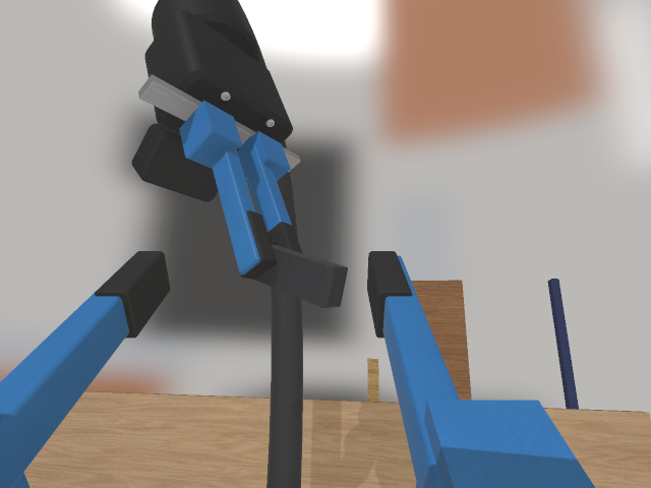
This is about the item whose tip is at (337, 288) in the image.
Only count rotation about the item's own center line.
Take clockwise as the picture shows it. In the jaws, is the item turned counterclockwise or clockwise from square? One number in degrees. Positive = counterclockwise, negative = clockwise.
8
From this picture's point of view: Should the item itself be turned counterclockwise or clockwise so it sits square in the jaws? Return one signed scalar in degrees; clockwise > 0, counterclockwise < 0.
8
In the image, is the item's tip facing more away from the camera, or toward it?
toward
